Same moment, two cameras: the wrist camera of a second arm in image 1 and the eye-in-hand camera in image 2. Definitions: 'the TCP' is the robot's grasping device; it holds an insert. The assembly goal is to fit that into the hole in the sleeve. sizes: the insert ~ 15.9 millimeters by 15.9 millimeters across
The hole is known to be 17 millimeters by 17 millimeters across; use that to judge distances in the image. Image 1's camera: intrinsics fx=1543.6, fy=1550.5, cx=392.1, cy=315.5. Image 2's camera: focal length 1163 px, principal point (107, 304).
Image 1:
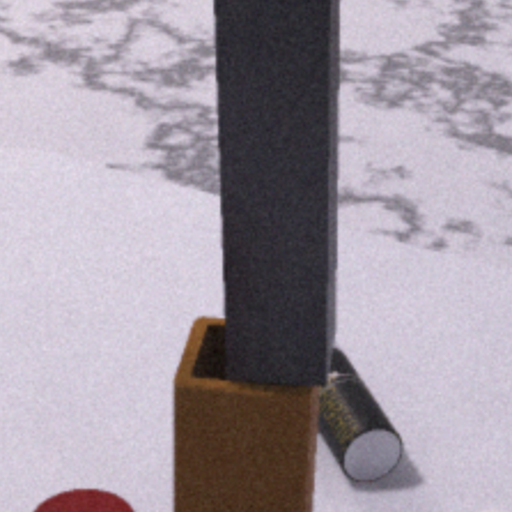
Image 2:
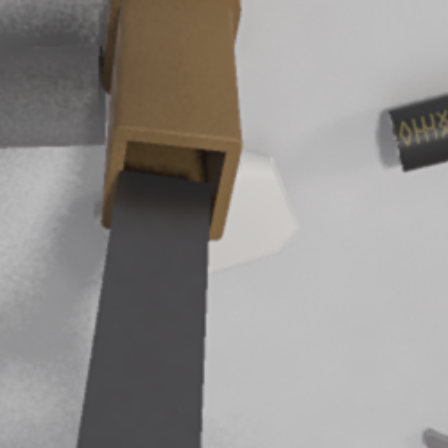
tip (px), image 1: (282, 356)
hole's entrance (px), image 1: (250, 354)
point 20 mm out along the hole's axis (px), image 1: (254, 245)
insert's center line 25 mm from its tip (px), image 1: (281, 222)
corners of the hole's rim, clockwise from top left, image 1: (207, 323), (307, 332), (296, 387), (190, 377)
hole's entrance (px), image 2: (169, 186)
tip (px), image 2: (158, 213)
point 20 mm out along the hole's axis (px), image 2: (169, 259)
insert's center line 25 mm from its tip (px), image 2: (150, 301)
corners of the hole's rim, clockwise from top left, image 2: (127, 140), (226, 151), (209, 230), (115, 220)
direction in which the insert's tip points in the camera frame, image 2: [0.09, -0.62, 0.78]
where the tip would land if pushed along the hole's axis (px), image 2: (159, 211)
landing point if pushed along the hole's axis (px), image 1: (282, 361)

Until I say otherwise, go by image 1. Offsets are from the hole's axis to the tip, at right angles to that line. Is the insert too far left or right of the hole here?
right

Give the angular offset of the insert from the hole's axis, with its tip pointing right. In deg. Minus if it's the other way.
3

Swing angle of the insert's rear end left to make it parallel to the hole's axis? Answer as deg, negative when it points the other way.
-3

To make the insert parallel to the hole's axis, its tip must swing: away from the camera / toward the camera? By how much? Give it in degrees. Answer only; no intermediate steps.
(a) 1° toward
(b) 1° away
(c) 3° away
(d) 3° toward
d

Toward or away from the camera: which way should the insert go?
Away from the camera

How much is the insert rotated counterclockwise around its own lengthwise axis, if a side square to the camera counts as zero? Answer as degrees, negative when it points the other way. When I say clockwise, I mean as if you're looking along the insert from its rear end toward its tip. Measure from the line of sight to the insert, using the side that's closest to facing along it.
-7

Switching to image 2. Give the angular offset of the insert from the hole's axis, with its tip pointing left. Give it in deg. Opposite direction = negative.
-3

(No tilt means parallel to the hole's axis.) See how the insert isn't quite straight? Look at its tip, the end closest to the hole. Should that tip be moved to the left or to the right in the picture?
Left
